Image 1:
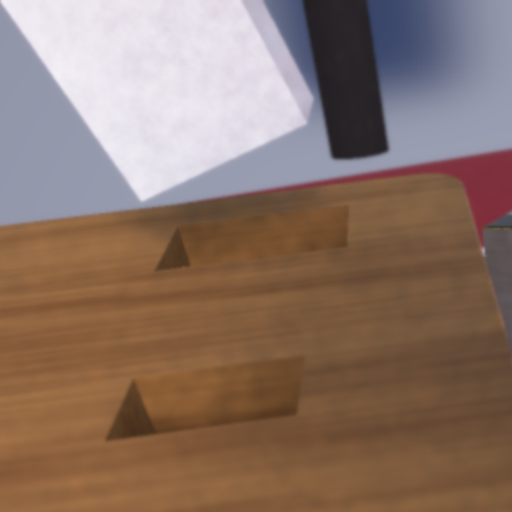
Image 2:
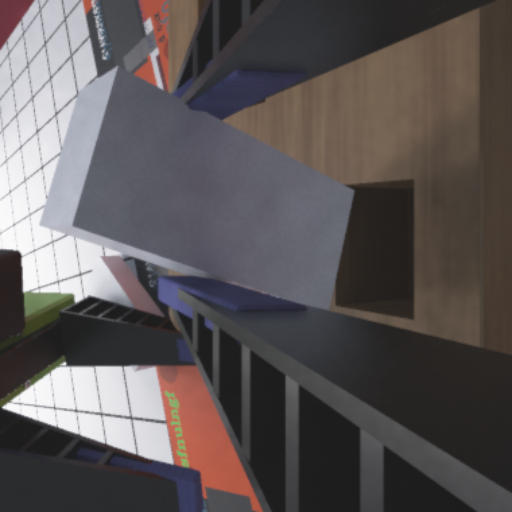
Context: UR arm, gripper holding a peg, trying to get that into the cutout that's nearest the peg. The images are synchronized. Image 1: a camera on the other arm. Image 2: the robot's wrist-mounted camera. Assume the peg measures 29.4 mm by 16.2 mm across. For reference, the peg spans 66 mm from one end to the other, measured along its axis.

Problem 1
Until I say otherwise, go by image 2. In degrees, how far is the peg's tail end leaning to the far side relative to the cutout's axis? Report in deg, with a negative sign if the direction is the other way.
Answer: -2

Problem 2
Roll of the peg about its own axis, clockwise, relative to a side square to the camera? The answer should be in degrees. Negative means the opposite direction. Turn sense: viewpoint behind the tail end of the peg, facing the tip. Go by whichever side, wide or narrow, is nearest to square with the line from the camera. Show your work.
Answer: Across its tip, its midline runs from x=297, y=307 to x=322, y=192
Square to the camera, that would run from x=282, y=302 to x=338, y=194
So it's rolled about 17° counterclockwise
=> -17

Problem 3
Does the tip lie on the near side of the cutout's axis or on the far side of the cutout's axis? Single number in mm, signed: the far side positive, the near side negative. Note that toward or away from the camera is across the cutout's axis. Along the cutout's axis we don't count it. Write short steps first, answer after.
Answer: Image 2: tip at x=310, y=249, cutout at x=371, y=247
Image 1: tip at x=230, y=147, cutout at x=257, y=235
Let g be the gap along the axis, d the offset away from image 2's camera, and s the offset downward in image 2
s ≈ 0.0 mm
In image 2 it looks 12.6 mm out along the axis: 0.55 g + 0.84 d = 12.6
In image 1 it looks 14.6 mm out along the axis: 0.93 g - 0.36 d - 0.05 s = 14.6
Solving: g = 17.2 mm, d = 3.8 mm
=> 3.8

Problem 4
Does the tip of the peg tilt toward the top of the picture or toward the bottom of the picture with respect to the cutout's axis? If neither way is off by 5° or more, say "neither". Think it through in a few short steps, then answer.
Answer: Tip at x=310, y=249
50 mm back along its center line: x=145, y=180
If it were straight, that would be at x=133, y=254
The difference has a component of 73.7 px toward the top of the picture
At about 4.95 px/mm, that's 73.7 / 4.95 = 14.9 mm
Its tail end leans asin(14.9 / 50) = 17° that way, so its tip points toward the bottom of the picture
=> down
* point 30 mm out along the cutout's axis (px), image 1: x=211, y=60
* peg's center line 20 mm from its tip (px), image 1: x=157, y=26
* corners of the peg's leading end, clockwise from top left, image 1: x=164, y=169, x=313, y=98, x=306, y=123, x=141, y=201
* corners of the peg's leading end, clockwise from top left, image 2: x=294, y=194, x=354, y=190, x=328, y=314, x=269, y=302
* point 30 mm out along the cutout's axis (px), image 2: x=284, y=250
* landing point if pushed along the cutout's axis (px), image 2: x=357, y=247
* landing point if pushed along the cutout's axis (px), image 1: x=256, y=244
